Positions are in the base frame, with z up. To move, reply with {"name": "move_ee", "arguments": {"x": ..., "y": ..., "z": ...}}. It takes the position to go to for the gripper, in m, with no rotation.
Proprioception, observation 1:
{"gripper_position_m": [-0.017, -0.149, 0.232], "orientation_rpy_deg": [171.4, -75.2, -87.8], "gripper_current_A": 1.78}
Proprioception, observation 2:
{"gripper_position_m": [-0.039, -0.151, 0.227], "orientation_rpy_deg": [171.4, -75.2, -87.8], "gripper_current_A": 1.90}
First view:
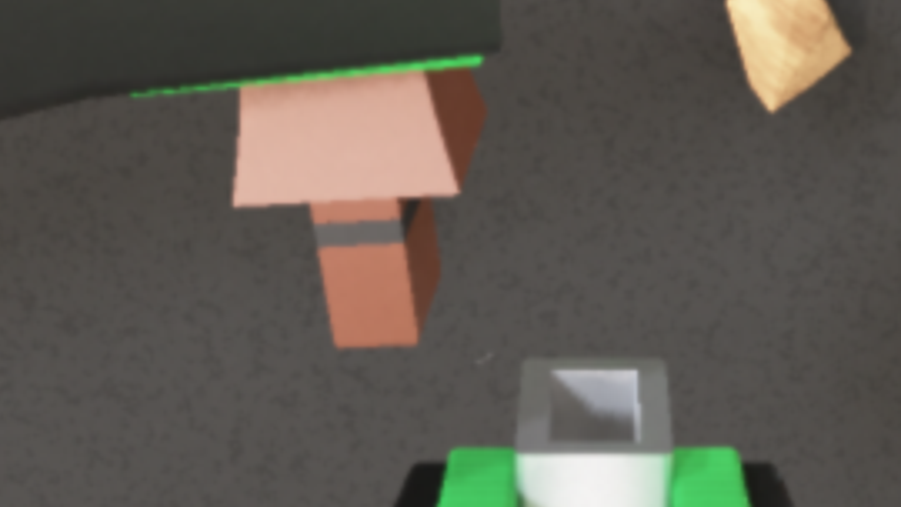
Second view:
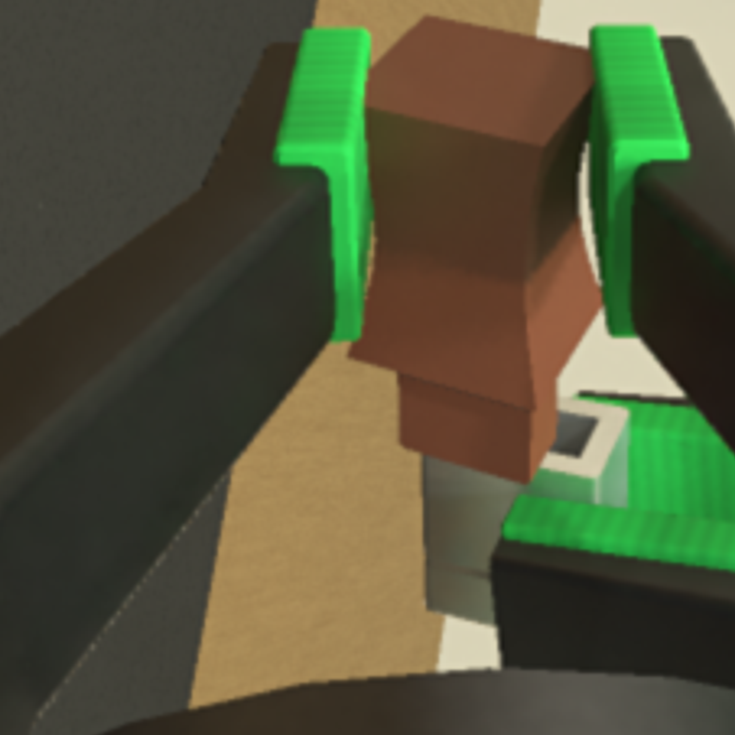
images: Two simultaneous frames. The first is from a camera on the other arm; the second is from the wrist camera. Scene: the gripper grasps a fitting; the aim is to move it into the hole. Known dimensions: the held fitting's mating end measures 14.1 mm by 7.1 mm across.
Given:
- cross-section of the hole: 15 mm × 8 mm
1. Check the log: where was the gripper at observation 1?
[-0.017, -0.149, 0.232]
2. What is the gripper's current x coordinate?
-0.039
